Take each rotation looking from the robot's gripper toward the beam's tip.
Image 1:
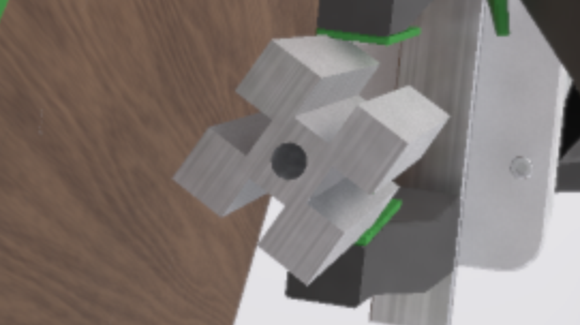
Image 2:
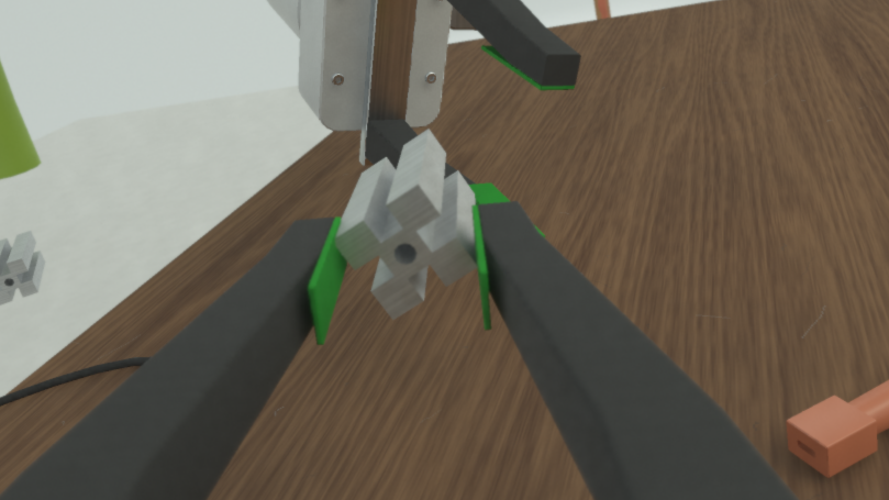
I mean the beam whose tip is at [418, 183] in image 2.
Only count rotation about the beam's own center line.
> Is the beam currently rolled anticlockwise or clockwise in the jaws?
anticlockwise
